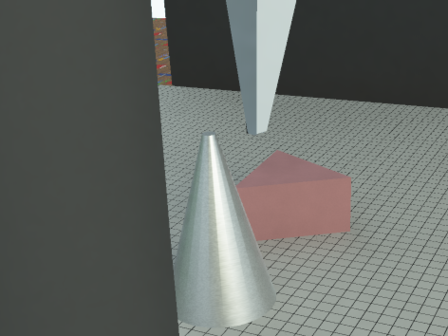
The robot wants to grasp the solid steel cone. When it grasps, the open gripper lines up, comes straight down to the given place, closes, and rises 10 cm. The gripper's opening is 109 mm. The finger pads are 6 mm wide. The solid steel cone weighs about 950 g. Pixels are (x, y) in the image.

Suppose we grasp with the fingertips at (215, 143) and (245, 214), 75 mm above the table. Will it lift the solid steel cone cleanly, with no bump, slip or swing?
No
